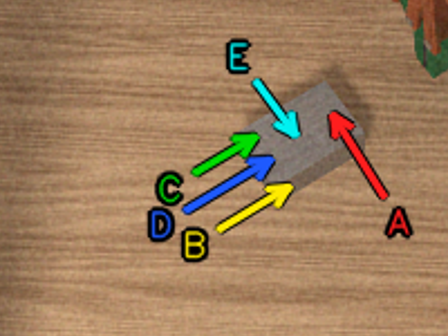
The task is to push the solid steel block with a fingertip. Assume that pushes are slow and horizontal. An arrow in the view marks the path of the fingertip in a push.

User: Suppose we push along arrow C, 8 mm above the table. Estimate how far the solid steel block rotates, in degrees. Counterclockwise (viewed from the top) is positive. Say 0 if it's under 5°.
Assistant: -10
